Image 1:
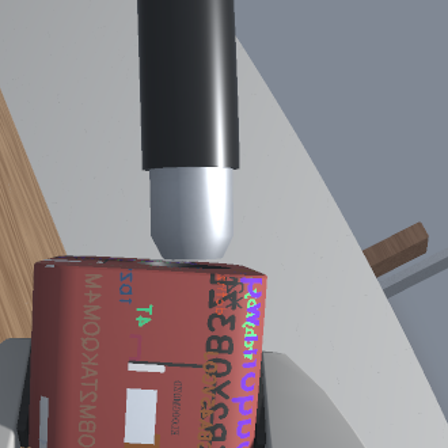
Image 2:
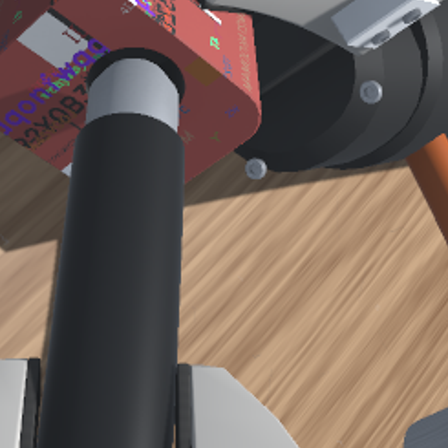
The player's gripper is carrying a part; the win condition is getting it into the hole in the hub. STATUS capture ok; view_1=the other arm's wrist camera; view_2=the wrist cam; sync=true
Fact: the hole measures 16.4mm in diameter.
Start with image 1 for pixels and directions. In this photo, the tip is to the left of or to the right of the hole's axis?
Right
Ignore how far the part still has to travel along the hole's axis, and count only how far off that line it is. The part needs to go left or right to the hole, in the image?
Left
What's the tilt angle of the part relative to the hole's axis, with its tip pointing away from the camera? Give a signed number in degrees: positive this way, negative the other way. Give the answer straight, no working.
2
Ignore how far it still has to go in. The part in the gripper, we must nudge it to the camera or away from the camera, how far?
To the camera, 1.5 mm.
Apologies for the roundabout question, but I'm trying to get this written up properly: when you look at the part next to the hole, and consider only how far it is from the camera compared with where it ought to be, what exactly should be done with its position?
Move it closer to the camera
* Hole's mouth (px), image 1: [184, 265]
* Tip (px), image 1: [192, 257]
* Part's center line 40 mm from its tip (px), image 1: [186, 31]
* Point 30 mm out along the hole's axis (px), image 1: [192, 93]
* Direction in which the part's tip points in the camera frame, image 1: [0.03, 0.98, 0.20]
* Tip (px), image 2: [134, 82]
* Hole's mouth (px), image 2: [135, 86]
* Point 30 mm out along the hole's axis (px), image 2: [129, 218]
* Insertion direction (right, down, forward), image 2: [0.07, -0.81, 0.59]
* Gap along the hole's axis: 1.3 mm
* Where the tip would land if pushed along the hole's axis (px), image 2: [135, 77]
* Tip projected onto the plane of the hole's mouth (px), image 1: [192, 265]
